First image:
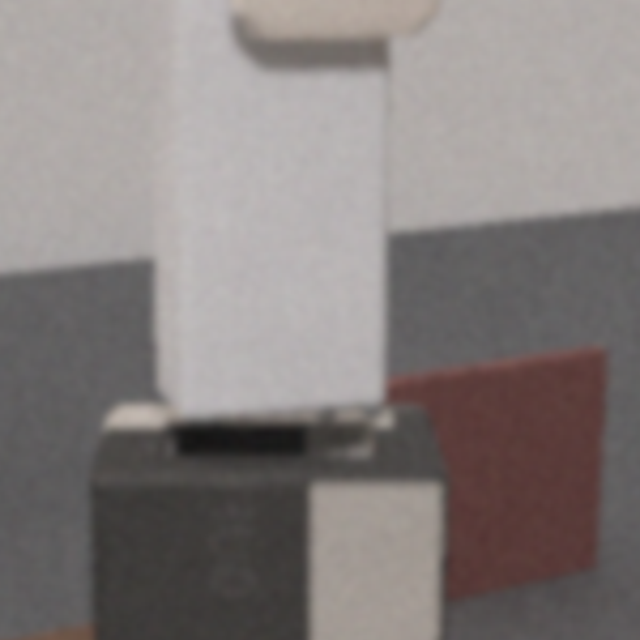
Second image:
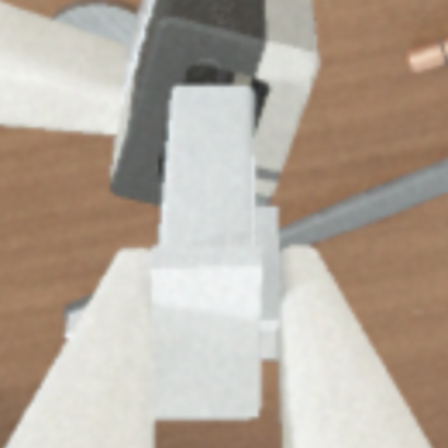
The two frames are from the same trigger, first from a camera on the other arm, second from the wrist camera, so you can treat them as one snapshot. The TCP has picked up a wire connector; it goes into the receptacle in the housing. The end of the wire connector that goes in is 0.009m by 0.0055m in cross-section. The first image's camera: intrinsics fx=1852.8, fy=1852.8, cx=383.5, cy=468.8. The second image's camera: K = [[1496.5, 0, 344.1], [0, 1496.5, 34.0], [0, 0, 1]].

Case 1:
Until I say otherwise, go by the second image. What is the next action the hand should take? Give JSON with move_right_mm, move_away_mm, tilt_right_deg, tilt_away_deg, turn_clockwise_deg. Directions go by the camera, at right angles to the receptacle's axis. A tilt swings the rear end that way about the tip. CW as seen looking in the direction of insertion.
{"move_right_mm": 0.0, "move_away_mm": 0.0, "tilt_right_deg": 0, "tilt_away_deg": 0, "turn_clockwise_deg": 16}
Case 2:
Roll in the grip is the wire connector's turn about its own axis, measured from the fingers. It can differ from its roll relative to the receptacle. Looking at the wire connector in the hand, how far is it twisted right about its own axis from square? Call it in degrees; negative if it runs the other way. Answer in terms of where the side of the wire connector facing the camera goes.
0
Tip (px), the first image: (270, 399)
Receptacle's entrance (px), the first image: (269, 437)
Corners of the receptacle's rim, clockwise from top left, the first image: (165, 419), (373, 419), (380, 456), (158, 456)
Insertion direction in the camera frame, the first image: [-0.02, 0.96, 0.29]
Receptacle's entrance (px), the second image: (213, 128)
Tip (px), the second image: (212, 141)
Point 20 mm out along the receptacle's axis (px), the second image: (210, 300)
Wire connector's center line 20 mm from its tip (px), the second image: (207, 318)
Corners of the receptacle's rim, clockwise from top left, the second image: (190, 61), (273, 82), (235, 193), (154, 174)
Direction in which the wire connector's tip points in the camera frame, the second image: [-0.06, -0.45, 0.89]
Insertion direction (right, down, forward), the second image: [-0.07, -0.45, 0.89]
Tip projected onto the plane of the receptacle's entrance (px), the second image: (213, 128)
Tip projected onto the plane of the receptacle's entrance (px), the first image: (270, 437)
